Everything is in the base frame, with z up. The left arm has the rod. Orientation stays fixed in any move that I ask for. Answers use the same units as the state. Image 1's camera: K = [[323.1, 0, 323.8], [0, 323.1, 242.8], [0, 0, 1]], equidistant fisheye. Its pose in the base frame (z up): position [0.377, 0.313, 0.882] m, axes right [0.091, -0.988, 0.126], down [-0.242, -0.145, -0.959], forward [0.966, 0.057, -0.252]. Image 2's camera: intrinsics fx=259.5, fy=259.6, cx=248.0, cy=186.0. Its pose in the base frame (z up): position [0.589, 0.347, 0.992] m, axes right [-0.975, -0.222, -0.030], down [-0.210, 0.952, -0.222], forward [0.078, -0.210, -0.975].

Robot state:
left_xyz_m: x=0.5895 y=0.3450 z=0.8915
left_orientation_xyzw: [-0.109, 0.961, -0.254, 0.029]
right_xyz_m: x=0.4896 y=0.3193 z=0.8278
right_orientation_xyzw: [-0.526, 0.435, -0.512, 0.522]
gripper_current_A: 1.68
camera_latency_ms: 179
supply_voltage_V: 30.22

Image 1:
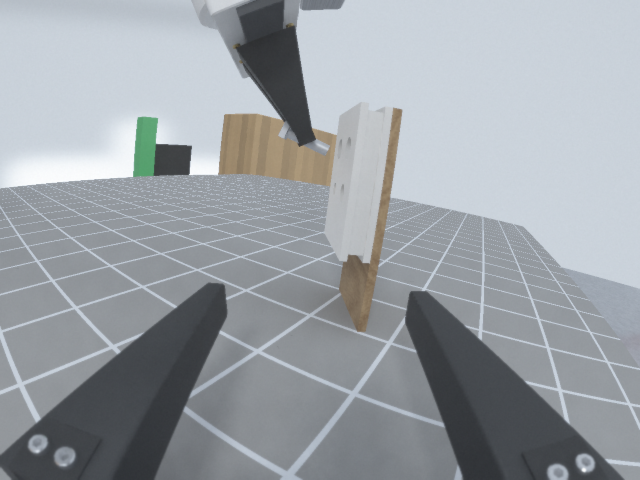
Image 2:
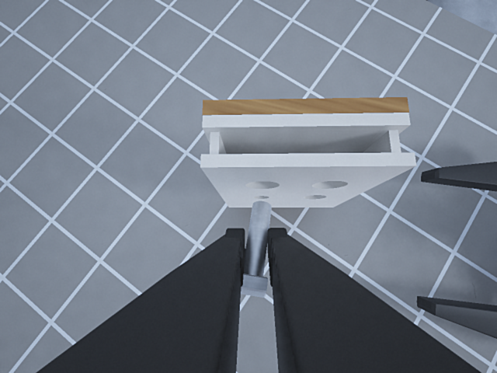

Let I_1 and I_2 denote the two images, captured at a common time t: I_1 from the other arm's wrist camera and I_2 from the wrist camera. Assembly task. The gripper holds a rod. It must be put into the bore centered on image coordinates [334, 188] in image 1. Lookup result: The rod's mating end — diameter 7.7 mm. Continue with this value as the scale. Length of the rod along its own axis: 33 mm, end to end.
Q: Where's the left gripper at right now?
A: x=0.5895 y=0.3450 z=0.8915

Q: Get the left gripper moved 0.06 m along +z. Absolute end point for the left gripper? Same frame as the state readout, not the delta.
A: x=0.5895 y=0.3450 z=0.9515
